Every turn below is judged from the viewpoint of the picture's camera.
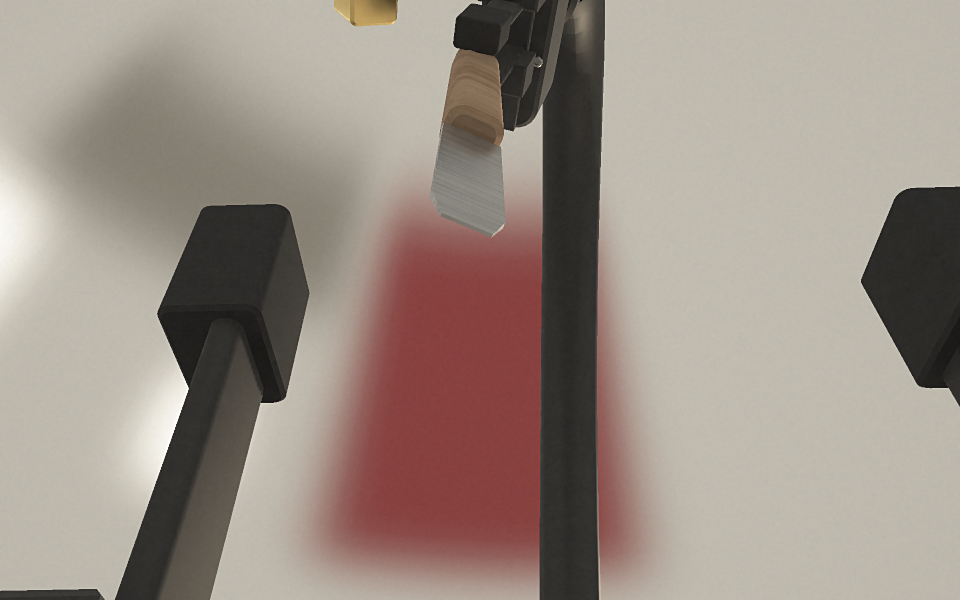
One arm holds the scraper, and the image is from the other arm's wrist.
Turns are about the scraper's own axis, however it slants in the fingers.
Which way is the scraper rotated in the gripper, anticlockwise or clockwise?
Clockwise
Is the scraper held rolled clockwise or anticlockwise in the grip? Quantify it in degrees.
16 degrees clockwise
